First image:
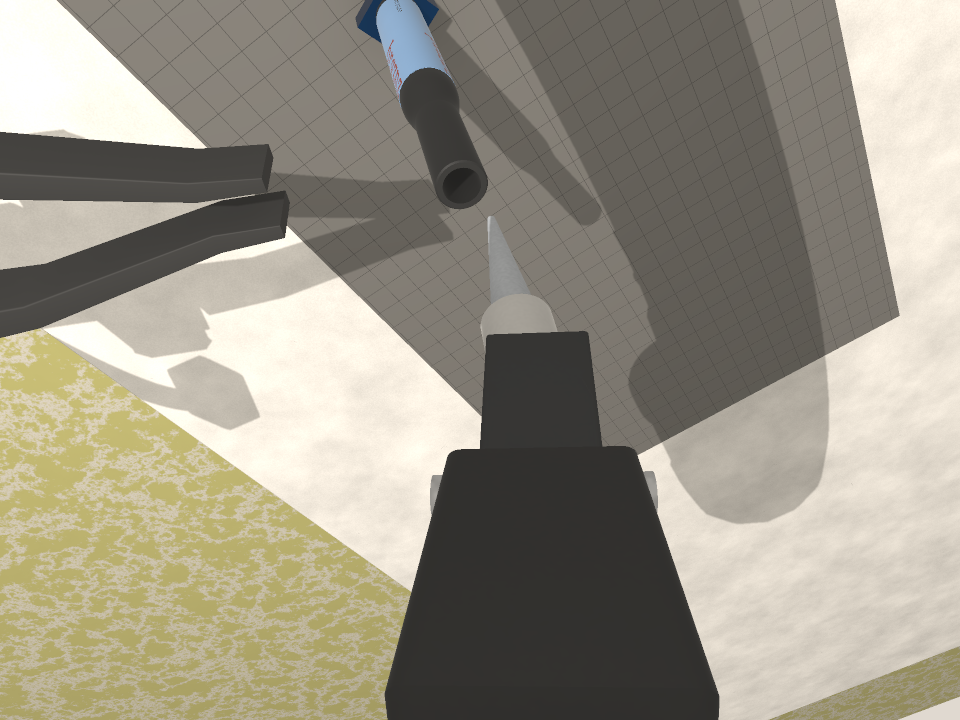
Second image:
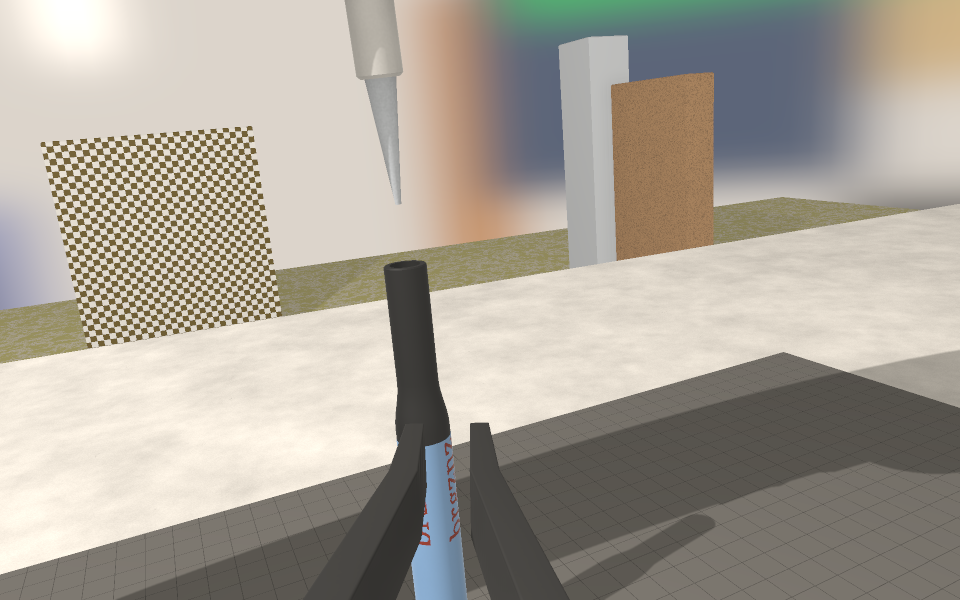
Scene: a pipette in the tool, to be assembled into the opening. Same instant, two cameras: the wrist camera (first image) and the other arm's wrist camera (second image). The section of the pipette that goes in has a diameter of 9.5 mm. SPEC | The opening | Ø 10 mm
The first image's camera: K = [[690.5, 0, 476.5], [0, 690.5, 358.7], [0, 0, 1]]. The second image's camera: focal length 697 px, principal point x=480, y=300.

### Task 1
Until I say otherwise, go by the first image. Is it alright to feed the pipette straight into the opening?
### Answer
No. Swing the pipette's tail end 5° to the right and 2° away from the viewer, pivoting on its leading end. Move the pipette 3.6 mm to the left. Then push it straight in.
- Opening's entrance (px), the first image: x=461, y=186
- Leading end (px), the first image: x=491, y=219
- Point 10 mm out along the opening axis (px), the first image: x=469, y=205
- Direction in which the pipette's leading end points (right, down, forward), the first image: [-0.11, -0.66, 0.74]
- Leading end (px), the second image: x=398, y=204
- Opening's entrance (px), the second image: x=404, y=264
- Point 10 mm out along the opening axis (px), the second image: x=401, y=233
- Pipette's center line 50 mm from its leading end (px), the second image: x=374, y=35
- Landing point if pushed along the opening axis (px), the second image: x=404, y=262
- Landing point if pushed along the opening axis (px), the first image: x=475, y=181
